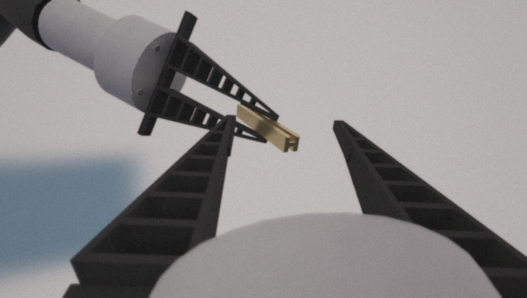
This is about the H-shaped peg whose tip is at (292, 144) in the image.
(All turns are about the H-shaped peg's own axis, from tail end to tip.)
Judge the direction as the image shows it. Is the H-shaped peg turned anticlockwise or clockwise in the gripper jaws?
Anticlockwise
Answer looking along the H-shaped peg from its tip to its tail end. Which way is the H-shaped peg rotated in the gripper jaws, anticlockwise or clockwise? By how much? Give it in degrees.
21 degrees anticlockwise
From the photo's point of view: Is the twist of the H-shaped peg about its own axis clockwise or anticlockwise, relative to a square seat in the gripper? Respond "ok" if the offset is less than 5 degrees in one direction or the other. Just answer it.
Anticlockwise
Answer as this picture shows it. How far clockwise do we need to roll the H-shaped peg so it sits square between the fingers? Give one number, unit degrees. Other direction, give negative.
21
